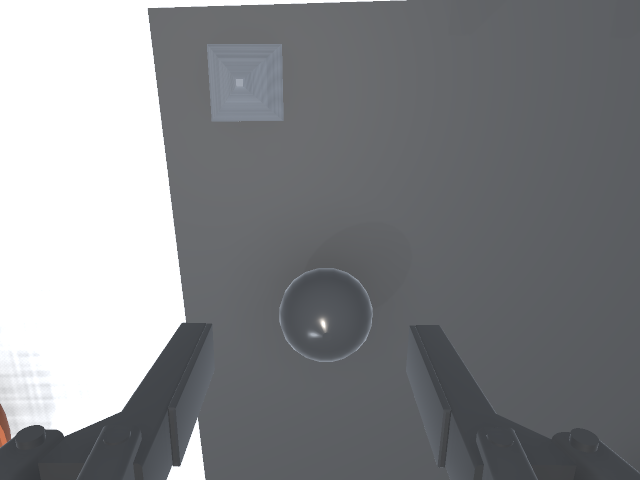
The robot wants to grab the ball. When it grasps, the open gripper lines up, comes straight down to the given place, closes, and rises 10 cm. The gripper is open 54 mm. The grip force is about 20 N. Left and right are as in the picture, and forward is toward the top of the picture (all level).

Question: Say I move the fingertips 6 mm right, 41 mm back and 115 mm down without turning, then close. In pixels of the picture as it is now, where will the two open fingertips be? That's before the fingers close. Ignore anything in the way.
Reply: (273, 305) and (375, 306)

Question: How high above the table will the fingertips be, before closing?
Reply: 19 mm

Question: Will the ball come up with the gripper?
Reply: Yes

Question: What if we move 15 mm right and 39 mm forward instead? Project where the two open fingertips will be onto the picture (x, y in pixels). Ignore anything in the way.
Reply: (264, 209) and (475, 212)

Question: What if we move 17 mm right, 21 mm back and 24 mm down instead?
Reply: (282, 365) and (441, 367)

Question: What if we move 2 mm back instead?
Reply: (214, 352) and (407, 354)

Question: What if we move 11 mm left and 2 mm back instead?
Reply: (174, 351) and (367, 353)

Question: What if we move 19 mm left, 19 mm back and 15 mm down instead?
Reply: (168, 376) and (337, 377)

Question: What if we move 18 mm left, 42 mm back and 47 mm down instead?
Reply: (198, 380) and (334, 381)

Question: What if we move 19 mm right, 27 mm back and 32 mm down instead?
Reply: (289, 367) and (439, 368)

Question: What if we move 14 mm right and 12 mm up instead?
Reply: (259, 370) and (471, 372)
